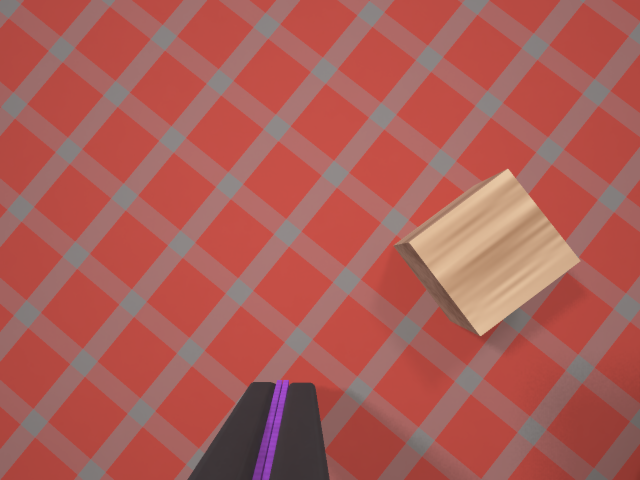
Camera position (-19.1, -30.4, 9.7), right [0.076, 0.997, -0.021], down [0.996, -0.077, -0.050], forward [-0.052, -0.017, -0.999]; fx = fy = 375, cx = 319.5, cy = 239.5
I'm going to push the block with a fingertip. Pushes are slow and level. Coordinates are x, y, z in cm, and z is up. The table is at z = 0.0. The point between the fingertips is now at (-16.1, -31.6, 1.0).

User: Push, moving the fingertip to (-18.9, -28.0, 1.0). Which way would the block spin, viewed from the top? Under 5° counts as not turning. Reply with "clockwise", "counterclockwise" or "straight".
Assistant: clockwise

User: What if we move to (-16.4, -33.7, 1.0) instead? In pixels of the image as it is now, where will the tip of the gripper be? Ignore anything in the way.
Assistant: (190, 389)
